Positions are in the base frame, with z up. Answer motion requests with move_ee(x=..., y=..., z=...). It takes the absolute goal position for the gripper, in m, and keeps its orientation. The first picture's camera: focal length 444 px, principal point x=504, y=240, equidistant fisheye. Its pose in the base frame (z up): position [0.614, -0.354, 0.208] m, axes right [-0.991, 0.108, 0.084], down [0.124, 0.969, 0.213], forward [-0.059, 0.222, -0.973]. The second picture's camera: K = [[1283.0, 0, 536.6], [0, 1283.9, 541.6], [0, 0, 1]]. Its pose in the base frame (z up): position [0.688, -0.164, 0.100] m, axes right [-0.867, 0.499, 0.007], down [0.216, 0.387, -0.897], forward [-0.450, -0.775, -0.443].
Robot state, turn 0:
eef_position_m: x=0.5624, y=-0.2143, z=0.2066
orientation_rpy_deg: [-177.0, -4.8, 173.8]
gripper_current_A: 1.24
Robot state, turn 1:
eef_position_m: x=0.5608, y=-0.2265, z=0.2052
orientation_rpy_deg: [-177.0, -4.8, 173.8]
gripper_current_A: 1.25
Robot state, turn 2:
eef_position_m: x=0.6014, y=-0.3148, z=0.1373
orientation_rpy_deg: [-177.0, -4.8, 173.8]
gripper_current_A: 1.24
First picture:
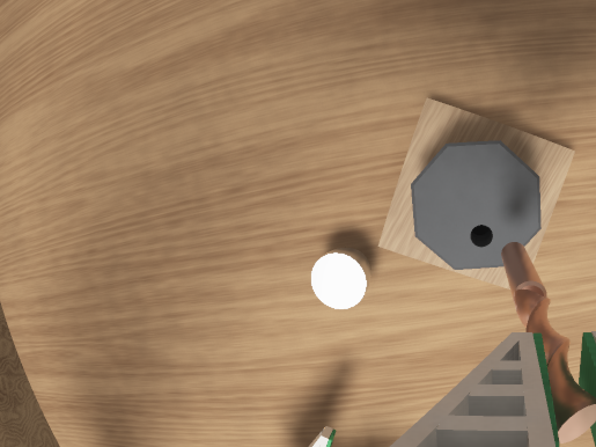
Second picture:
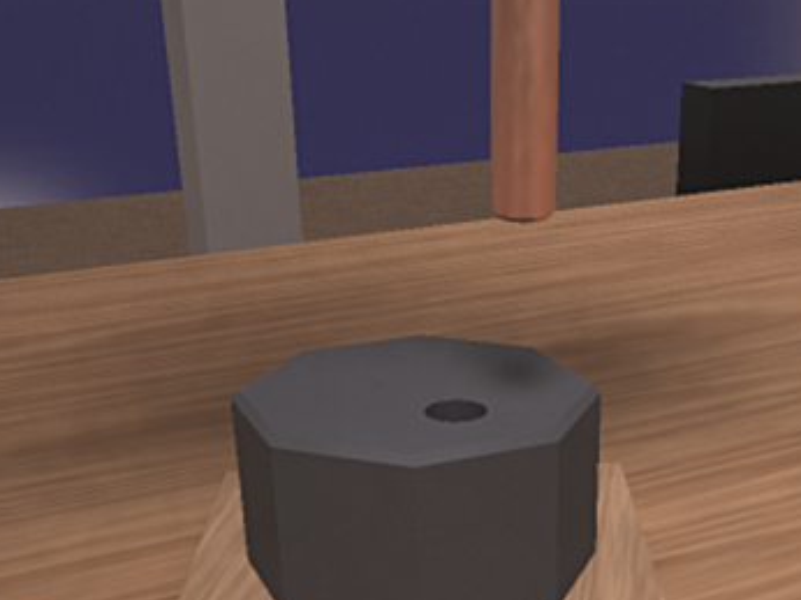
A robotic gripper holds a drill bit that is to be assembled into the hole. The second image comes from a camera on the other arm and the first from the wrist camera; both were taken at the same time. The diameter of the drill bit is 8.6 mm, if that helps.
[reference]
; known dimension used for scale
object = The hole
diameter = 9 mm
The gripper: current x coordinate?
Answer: 0.6014

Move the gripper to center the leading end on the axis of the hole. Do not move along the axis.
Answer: move_ee(x=0.6113, y=-0.3166, z=0.1373)

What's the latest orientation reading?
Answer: [-177.0, -4.8, 173.8]
